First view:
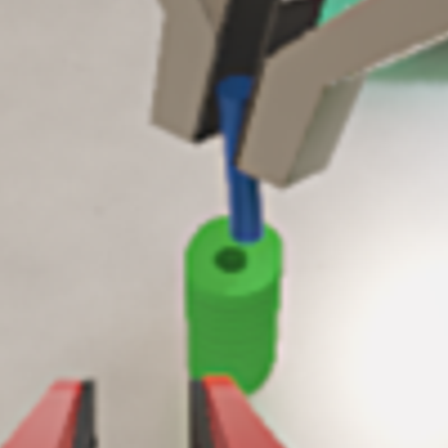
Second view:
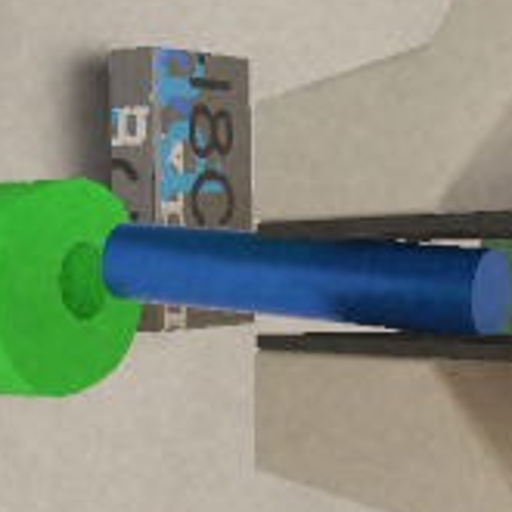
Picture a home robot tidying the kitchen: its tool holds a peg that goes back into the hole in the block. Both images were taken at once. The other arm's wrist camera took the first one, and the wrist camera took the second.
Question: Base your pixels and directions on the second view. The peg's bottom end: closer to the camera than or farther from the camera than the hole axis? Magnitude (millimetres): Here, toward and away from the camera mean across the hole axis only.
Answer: closer, 2.6 mm

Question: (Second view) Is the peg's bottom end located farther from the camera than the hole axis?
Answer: no

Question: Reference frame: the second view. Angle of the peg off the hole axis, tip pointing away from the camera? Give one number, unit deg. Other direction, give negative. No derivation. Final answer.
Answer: 0.1
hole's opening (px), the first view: [231, 259]
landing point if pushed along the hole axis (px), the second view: [65, 261]
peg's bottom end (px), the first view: [247, 232]
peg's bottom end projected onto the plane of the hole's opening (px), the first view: [246, 255]
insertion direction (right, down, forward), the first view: [0.04, 0.57, 0.82]
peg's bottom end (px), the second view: [125, 260]
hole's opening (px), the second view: [84, 280]
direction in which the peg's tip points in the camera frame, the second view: [-0.81, -0.08, 0.59]
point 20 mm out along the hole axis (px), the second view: [281, 280]
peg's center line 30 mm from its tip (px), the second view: [452, 290]

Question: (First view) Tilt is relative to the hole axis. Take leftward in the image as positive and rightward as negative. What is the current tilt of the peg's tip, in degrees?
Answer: -3.8°
